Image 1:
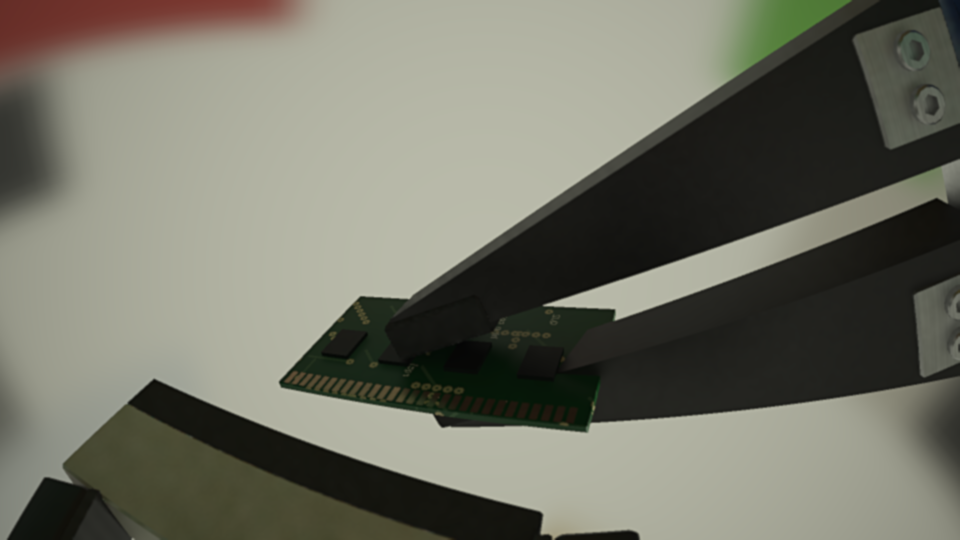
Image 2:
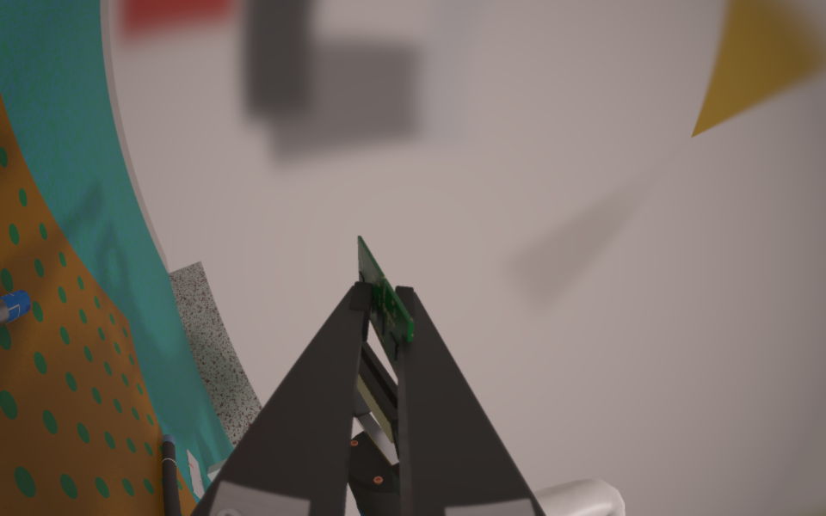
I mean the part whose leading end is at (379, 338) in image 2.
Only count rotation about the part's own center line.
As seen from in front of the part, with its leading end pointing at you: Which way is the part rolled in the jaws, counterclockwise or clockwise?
clockwise
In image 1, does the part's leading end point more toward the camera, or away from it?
toward
